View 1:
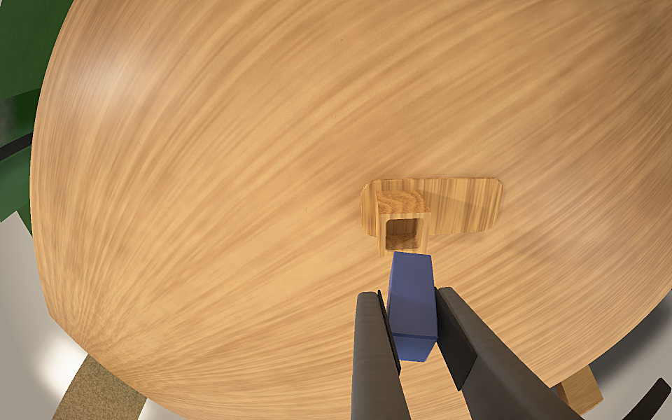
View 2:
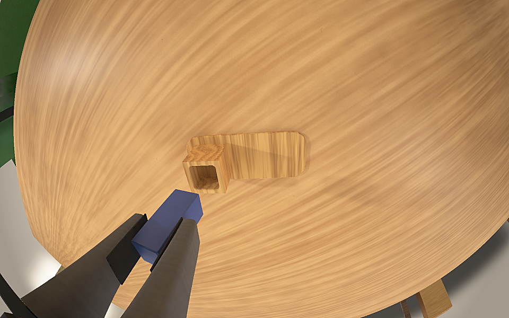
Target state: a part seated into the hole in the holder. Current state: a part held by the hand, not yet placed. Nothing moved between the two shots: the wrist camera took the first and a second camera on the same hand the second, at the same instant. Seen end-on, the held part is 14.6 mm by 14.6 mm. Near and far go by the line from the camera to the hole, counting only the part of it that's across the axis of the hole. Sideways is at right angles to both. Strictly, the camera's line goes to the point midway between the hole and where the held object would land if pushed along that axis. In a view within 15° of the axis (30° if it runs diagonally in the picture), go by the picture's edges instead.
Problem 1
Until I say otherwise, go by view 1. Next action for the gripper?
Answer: Tilt the part's tail end 9° to the right and 4° further from the camera, pivoting on its leading end. Roll it 4° anticlockwise, as seen from its tail end. Shift the part 1.1 mm to the right. Then push it straight in.

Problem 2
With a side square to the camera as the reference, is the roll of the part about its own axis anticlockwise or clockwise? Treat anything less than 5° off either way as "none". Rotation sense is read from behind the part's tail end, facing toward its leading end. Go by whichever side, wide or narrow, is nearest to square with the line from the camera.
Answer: clockwise
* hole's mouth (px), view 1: [404, 235]
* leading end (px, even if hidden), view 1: [409, 266]
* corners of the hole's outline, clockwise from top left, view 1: [386, 220], [424, 218], [420, 249], [385, 251]
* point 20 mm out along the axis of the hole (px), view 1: [411, 263]
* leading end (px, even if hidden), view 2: [189, 201]
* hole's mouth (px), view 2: [204, 178]
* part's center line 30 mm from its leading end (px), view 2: [158, 243]
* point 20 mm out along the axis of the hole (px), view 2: [193, 199]
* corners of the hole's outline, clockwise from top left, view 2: [187, 166], [214, 165], [219, 189], [194, 189]
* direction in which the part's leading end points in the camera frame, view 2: [0.23, -0.46, 0.86]
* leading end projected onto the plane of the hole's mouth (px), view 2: [201, 177]
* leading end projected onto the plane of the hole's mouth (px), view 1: [401, 234]
